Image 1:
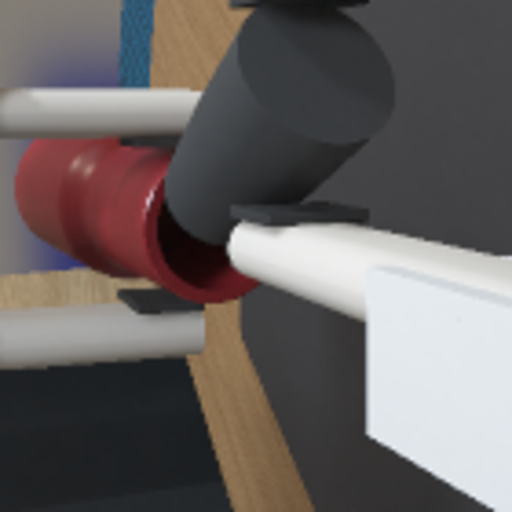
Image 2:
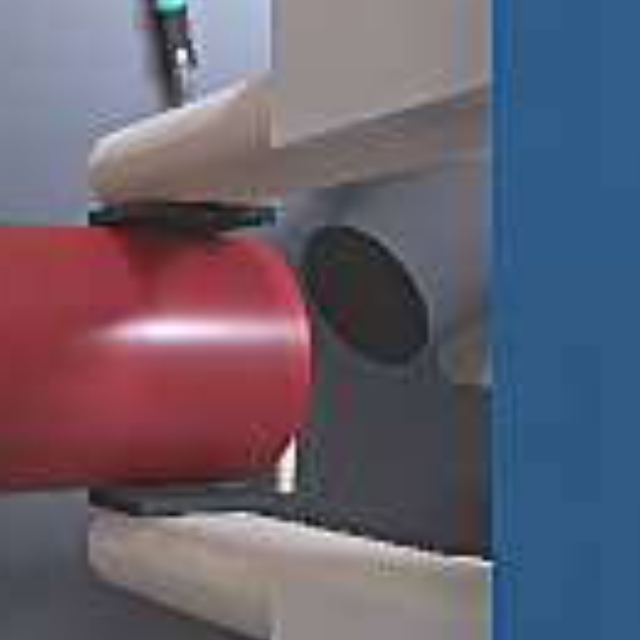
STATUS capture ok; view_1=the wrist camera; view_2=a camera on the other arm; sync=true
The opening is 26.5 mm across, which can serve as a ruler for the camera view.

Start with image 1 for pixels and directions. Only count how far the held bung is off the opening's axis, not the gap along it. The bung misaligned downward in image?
No

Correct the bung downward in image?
Yes

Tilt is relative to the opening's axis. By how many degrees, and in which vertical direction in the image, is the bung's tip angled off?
30.1° down

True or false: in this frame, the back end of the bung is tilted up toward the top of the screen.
True

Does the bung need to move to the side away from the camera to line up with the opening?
Yes

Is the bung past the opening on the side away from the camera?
No
